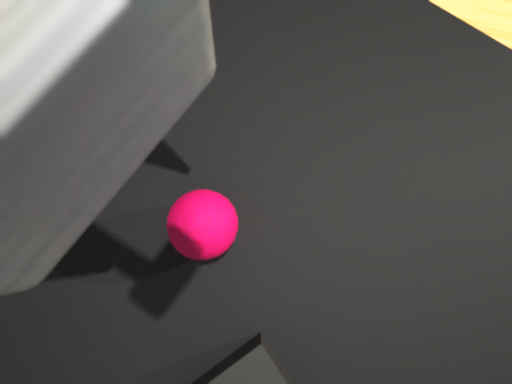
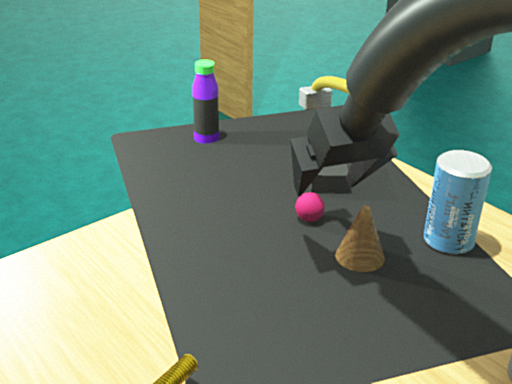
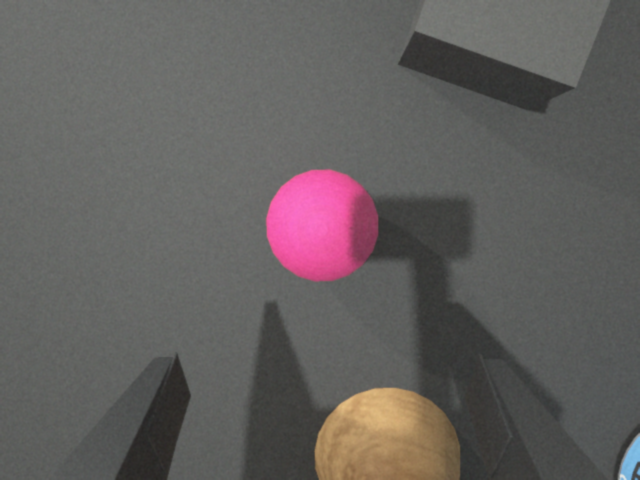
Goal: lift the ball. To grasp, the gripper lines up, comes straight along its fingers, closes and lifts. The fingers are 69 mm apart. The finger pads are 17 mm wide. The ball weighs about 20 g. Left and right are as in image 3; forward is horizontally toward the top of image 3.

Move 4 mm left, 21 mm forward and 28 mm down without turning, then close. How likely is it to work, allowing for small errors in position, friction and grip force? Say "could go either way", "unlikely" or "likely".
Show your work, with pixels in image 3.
Open fingertips: (202, 269) and (427, 269)
Their height above the table: 43 mm
Way in: clear.
Between the pads: nothing. They close 6 mm short of it.
Answer: unlikely
